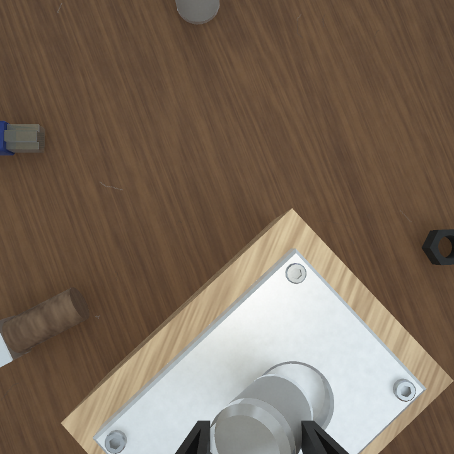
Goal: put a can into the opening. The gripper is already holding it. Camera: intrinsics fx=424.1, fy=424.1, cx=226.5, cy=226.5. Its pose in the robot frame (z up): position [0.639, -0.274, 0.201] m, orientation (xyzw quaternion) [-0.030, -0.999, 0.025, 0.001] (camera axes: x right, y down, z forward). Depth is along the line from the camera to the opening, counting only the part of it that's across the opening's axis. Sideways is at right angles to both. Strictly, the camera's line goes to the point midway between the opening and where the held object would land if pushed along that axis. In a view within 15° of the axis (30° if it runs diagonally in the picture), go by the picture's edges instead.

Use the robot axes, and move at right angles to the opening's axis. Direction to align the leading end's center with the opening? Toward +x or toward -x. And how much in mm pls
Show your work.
Move to the right ≈ 4.4 mm, along [-0.95, -0.30, 0.00]
Move further from the camera ≈ 2.0 mm, along [-0.30, 0.95, 0.00]
x: 4.4 × -0.95 + 2.0 × -0.3 = -4.8 mm
So: -x, 4.8 mm
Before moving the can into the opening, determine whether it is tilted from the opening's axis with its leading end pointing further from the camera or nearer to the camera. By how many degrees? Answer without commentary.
Further, 8°
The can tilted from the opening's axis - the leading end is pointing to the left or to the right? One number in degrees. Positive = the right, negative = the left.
+21
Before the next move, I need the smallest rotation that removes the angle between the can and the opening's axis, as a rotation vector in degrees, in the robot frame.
[-1, -22, 0]
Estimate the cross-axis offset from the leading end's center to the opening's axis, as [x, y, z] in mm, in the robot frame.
[-4.8, 0.6, 0.0]
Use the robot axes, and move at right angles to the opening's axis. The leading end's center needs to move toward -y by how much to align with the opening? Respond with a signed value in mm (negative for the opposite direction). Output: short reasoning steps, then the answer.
Move to the right ≈ 4.4 mm, along [-0.95, -0.30, 0.00]
Move further from the camera ≈ 2.0 mm, along [-0.30, 0.95, 0.00]
y: 4.4 × -0.3 + 2.0 × 0.95 = 0.6 mm
So: -0.6
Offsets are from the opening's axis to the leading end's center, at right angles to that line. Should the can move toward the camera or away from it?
away
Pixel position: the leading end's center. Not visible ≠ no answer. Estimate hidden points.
[279, 407]
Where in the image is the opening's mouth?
[293, 403]
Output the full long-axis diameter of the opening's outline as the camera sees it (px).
77 px
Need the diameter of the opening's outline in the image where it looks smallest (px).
75 px
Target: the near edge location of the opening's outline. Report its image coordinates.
[279, 367]
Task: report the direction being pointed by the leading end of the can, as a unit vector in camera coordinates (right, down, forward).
[0.38, 0.05, 0.92]
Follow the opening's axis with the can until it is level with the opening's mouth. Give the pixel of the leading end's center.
[277, 402]
